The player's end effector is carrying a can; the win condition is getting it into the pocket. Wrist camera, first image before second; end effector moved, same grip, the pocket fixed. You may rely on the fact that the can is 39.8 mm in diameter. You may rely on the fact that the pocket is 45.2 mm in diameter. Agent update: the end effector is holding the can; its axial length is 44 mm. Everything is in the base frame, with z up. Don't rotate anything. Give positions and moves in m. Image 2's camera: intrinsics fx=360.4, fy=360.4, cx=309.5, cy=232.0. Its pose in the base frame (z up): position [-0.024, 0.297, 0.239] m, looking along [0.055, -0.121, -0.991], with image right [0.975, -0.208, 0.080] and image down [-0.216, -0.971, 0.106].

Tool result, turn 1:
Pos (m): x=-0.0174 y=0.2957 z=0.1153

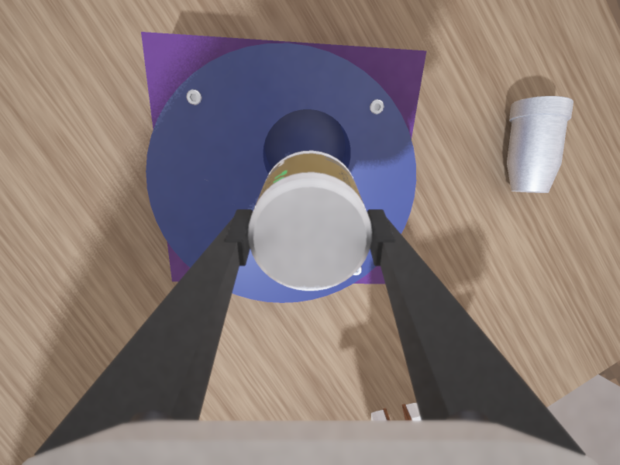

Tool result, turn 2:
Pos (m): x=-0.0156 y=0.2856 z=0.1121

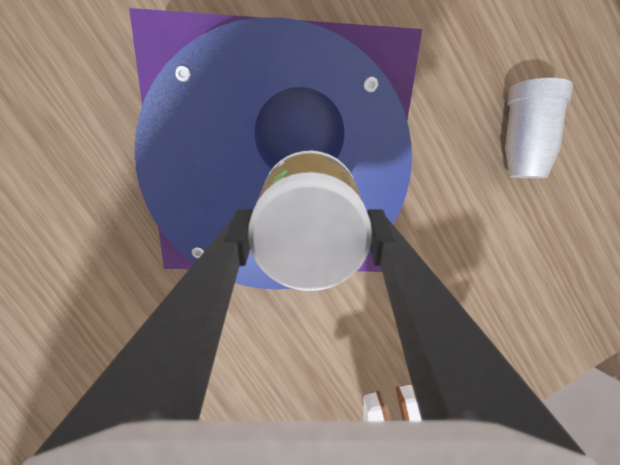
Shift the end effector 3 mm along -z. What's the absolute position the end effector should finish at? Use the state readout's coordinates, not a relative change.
x=-0.0156 y=0.2856 z=0.1091

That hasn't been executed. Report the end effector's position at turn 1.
x=-0.0174 y=0.2957 z=0.1153
